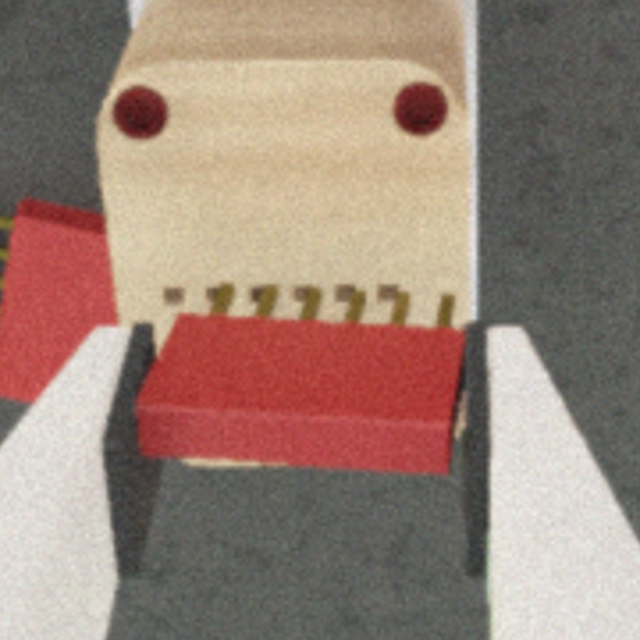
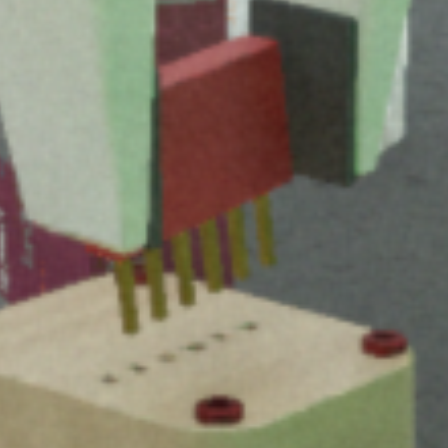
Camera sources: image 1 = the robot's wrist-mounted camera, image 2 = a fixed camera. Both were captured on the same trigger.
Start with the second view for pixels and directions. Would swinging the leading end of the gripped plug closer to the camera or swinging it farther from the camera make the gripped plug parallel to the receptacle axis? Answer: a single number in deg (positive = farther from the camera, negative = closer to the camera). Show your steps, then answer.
If it were straight, the gripped plug would be seen about 71° from end-on
It's seen about 67° from end-on
Its back end leans 71 - 67 = 4° closer to the camera, so its leading end points farther from the camera
Final answer: -4
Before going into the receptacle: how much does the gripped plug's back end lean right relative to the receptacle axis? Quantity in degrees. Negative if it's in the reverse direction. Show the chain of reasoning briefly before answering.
Leading end at (201, 297)
30 mm back along its center line: (175, 75)
If it were straight, that would be at (195, 70)
The difference has a component of 20.5 px left
At about 8.16 px/mm, that's 20.5 / 8.16 = 2.5 mm
Its back end leans asin(2.5 / 30) = 5° that way, so its leading end points right
Final answer: -5
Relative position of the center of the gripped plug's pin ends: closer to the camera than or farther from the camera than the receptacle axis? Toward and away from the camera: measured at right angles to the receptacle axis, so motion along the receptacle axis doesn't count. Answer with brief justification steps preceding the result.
The second view: leading end at (201, 297), receptacle at (181, 351)
The first view: leading end at (338, 293), receptacle at (281, 295)
Let g be the gap along the axis, d the offset away from the second view's camera, and s the offset to the right in the second view
s ≈ 2.8 mm
In the second view it looks 6.9 mm out along the axis: 0.94 g + 0.34 d = 6.9
In the first view it looks -1.2 mm out along the axis: 0.5 g - 0.7 d + 0.51 s = -1.2
Solving: g = 4.8 mm, d = 7.2 mm
Final answer: farther
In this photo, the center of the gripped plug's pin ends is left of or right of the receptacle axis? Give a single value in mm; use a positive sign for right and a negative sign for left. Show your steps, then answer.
Leading end at (201, 297), receptacle at (181, 351)
Gap along the axis ≈ 4.8 mm
Pushed straight in, it lands at (202, 332)
Its miss has a component of 21.9 px right
Scale that way ≈ 7.92 px/mm
Offset = 21.9 / 7.92 = 2.8 mm
Final answer: 2.8
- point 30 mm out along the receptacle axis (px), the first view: (259, 440)
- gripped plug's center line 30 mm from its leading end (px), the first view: (292, 438)
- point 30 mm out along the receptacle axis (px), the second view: (174, 122)
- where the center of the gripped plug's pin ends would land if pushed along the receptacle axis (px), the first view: (339, 273)
